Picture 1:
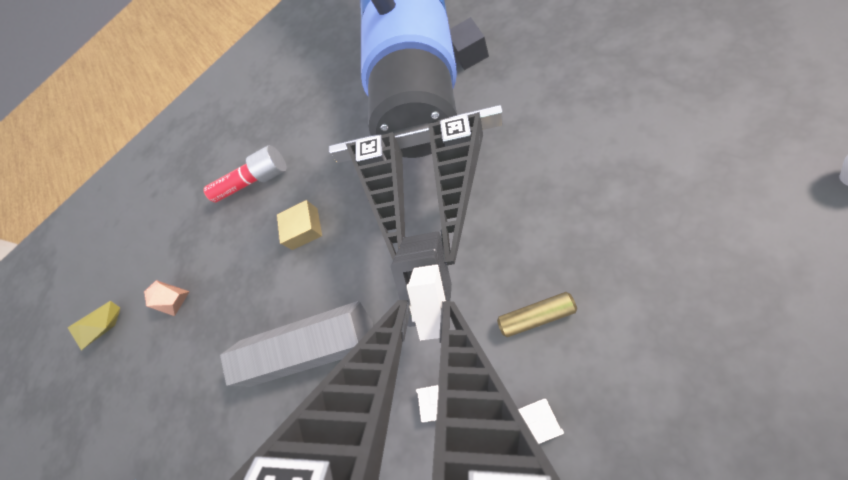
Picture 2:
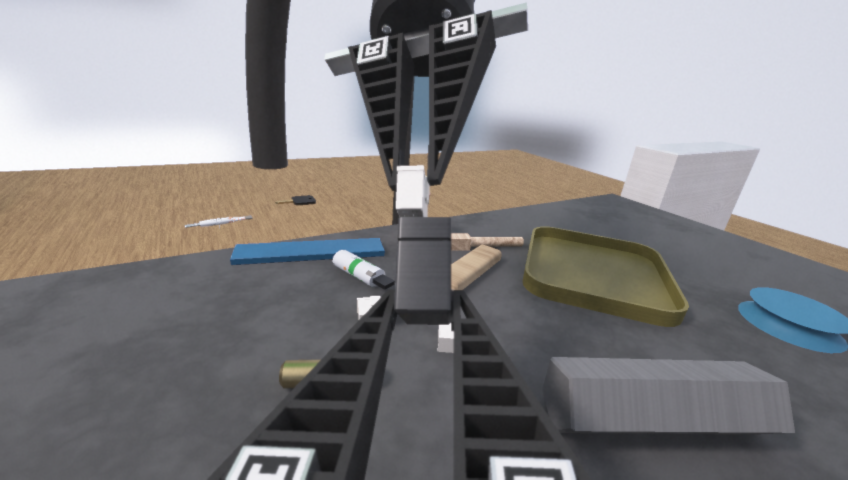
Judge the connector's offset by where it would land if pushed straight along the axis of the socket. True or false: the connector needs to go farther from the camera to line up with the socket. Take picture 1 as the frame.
True
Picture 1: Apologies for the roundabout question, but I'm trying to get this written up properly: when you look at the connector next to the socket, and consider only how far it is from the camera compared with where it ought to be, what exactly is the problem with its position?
It's too close to the camera
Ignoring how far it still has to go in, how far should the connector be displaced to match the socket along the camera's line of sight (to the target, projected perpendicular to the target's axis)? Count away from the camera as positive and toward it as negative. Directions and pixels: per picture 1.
+5.6 mm
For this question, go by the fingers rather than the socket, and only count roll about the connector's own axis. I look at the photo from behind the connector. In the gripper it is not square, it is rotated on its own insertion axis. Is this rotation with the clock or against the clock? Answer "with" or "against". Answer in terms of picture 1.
against
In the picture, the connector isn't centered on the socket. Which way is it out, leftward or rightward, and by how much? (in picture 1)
Rightward, 4.6 mm
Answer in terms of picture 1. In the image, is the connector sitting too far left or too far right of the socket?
Right
